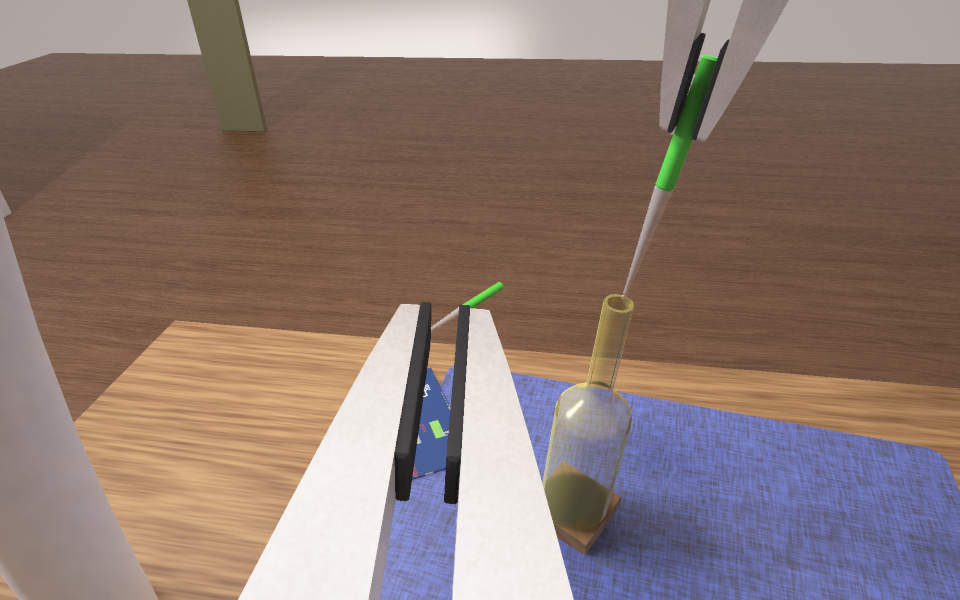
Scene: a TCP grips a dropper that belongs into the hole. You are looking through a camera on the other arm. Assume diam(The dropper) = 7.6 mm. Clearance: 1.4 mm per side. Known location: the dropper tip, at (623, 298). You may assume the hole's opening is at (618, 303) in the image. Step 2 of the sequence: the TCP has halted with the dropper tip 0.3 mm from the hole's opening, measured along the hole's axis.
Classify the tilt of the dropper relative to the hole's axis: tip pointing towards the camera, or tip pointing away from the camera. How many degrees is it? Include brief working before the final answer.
If it were straight, the dropper would be seen about 55° from end-on
It's seen about 66° from end-on
Its rear end leans 66 - 55 = 11° away from the camera, so its tip points towards the camera
Answer: 11° towards
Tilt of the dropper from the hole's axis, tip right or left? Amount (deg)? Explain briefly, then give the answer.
Tip at (623, 298)
50 mm back along its center line: (661, 194)
If it were straight, that would be at (646, 199)
The difference has a component of 14.0 px right
At about 2.51 px/mm, that's 14.0 / 2.51 = 5.6 mm
Its rear end leans asin(5.6 / 50) = 6° that way, so its tip points left
Answer: 6° left
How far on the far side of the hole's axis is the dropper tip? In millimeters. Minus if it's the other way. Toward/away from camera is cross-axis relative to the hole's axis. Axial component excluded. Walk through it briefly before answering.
Tip at (623, 298), hole at (618, 303)
Gap along the axis ≈ 0.3 mm
Pushed straight in, it lands at (623, 298)
Its miss has a component of 5.2 px away from the camera
Scale that way ≈ 1.29 px/mm
Offset = 5.2 / 1.29 = 4.0 mm
Answer: 4.0
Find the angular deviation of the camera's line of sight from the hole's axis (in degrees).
54
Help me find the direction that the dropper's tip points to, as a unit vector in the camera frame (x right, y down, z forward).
[-0.21, 0.86, 0.46]
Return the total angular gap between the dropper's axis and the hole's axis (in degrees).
13
